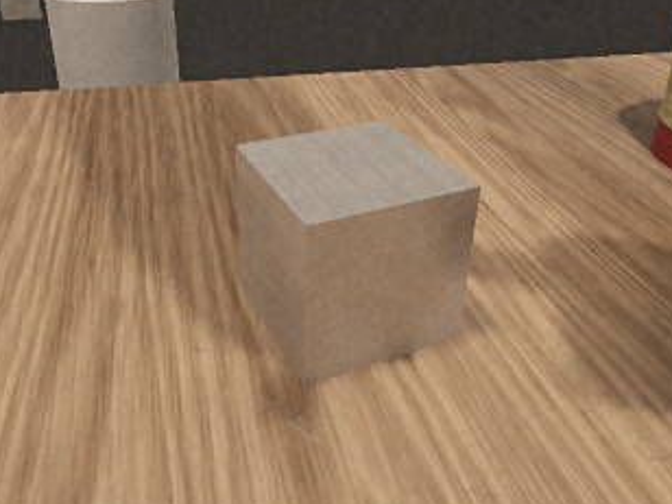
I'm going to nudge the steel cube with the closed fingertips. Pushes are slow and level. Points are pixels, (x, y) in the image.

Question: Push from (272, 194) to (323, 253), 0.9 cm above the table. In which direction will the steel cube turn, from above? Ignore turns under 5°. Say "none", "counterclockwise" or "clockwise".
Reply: none
